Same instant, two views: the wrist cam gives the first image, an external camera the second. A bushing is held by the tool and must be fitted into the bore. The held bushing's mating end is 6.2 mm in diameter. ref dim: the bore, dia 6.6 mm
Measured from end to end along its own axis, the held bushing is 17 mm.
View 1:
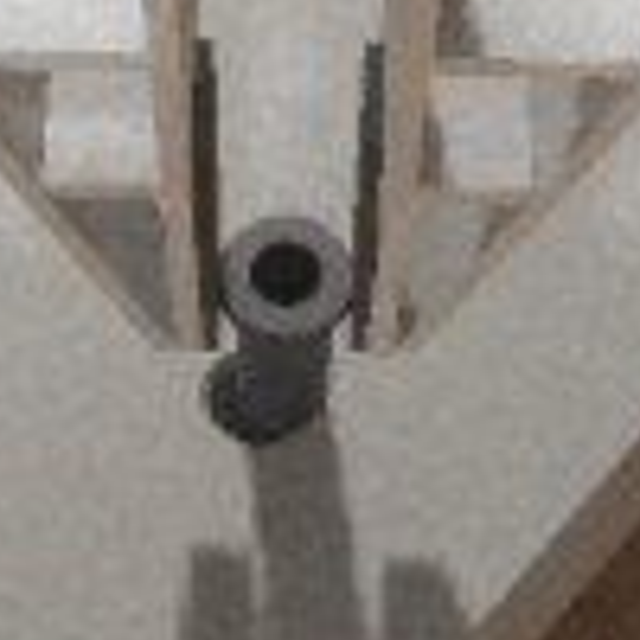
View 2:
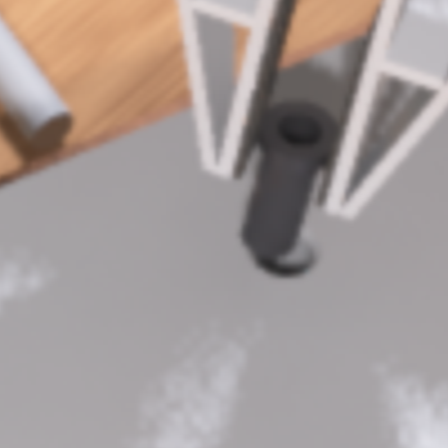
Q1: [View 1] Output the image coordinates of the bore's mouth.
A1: [255, 398]
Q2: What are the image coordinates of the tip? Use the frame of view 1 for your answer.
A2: [283, 389]
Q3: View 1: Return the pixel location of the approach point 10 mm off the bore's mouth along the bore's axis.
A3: [260, 326]
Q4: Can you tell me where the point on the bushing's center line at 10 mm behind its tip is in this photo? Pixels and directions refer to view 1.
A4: [285, 322]
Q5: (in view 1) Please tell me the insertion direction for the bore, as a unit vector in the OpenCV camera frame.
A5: [-0.03, 0.54, 0.84]
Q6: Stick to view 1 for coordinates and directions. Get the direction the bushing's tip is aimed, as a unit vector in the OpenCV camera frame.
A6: [0.00, 0.50, 0.87]
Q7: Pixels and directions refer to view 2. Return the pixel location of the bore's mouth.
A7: [284, 249]
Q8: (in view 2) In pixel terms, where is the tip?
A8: [269, 236]
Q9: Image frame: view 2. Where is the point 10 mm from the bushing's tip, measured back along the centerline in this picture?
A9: [287, 173]
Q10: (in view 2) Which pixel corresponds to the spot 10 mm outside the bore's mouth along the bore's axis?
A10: [298, 188]
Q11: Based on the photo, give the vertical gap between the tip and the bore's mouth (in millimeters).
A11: 1.3
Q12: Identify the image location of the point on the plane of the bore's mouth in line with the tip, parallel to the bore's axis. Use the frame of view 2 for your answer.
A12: [267, 244]
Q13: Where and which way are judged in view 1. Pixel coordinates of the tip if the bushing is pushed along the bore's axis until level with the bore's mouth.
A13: [283, 397]
